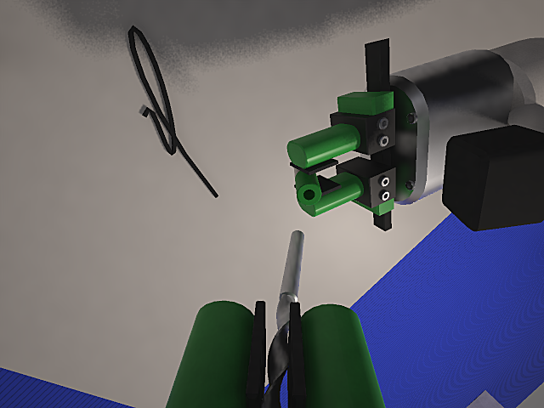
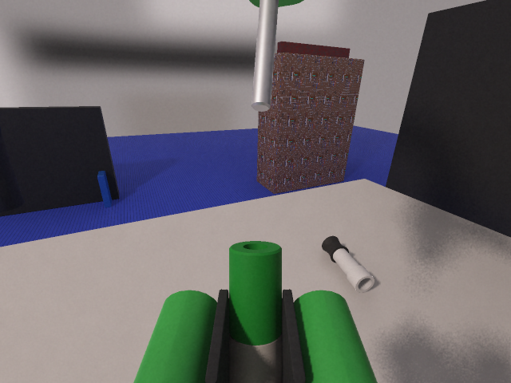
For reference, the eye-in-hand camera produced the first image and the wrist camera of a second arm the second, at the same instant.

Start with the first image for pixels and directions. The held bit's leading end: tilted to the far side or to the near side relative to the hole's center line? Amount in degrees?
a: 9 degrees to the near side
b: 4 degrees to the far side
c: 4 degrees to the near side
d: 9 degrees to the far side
b
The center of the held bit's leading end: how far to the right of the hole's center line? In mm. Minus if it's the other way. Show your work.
Leading end at (297, 235), hole at (309, 194)
Gap along the axis ≈ 29.9 mm
Pushed straight in, it lands at (294, 195)
Its miss has a component of 14.6 px left
Scale that way ≈ 2.33 px/mm
Offset = 14.6 / 2.33 = 6.3 mm
Answer: -6.3
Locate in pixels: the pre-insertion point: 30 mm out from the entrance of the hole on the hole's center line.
(317, 235)
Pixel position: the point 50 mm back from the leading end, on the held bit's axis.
(273, 397)
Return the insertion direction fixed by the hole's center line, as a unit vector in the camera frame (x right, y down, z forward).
[0.04, -0.48, 0.88]
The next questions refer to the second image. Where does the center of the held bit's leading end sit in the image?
(260, 108)
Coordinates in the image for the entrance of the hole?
(255, 246)
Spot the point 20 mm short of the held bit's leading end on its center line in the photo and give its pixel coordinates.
(267, 26)
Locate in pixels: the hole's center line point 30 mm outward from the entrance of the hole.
(255, 98)
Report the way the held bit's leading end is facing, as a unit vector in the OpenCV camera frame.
[-0.08, 0.99, -0.09]
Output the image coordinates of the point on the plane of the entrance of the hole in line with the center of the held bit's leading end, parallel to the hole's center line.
(260, 239)
